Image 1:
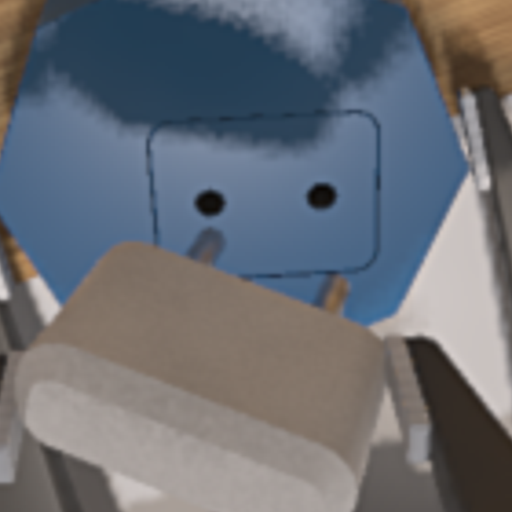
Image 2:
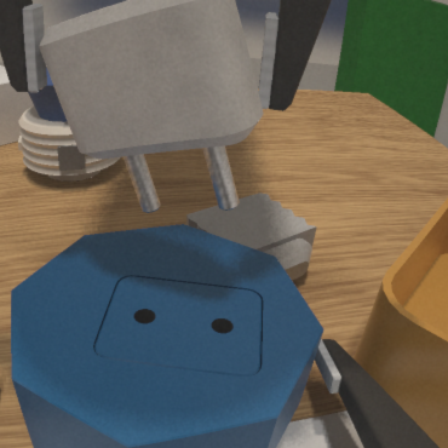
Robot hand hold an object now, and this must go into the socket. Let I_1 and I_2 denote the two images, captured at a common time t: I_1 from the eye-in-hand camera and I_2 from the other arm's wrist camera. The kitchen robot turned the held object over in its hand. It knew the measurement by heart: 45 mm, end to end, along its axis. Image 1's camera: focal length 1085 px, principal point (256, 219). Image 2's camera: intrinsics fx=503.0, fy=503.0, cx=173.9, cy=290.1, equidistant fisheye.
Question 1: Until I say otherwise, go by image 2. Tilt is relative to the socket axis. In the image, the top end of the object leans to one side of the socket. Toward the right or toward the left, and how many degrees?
Toward the left, 18°
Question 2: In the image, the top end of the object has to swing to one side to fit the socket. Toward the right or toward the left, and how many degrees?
Toward the right, 18°
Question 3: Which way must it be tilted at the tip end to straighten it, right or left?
left
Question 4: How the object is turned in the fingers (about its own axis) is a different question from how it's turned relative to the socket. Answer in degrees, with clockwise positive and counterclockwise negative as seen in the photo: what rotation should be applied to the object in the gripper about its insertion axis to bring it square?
-16°
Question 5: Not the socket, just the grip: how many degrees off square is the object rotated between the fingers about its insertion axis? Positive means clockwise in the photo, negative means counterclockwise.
16°
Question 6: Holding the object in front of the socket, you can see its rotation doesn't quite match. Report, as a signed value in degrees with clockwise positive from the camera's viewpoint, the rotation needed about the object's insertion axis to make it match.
-17 degrees
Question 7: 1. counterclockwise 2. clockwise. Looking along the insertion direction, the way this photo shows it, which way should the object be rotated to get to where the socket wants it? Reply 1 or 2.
1
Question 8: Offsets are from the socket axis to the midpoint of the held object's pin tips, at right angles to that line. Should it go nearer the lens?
Yes
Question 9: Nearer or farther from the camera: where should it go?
nearer
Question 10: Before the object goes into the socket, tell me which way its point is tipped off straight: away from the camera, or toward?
Toward
